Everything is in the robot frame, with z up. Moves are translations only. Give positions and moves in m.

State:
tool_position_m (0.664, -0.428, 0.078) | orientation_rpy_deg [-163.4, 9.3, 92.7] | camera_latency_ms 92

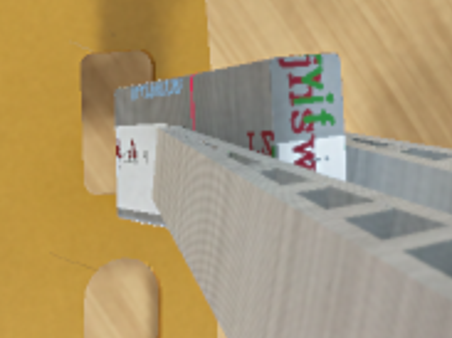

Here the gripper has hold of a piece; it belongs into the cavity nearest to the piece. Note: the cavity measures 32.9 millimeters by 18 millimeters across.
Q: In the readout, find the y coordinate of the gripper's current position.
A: -0.428
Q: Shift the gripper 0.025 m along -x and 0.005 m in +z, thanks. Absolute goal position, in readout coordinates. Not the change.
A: (0.639, -0.428, 0.083)
